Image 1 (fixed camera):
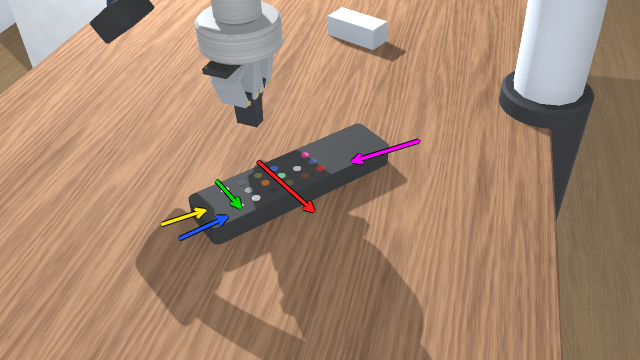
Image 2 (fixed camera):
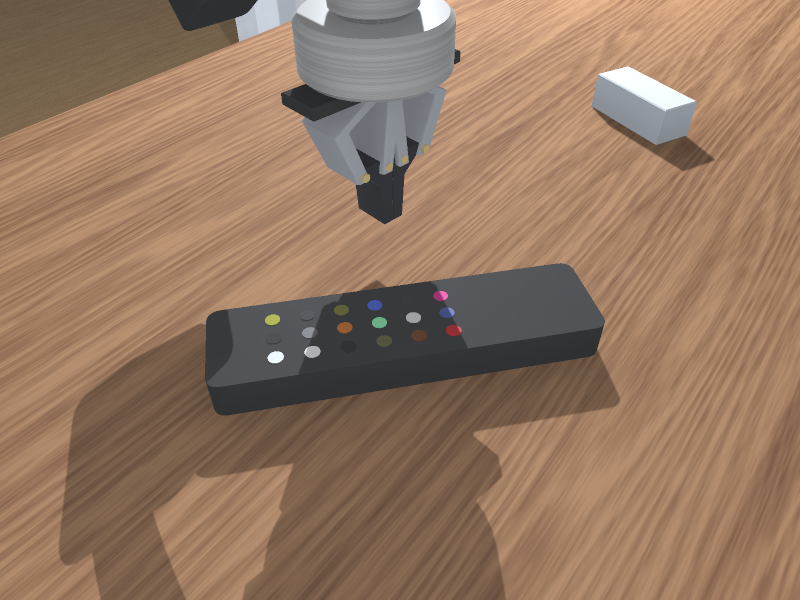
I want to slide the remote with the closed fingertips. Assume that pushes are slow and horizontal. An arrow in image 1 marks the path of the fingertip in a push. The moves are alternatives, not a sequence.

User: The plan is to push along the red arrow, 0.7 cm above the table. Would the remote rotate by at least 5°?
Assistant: Yes.

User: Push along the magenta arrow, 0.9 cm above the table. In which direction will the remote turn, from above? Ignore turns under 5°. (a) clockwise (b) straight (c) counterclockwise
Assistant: b

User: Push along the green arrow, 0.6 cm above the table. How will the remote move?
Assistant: It slides, and turns counterclockwise by about 20° (seen from above).
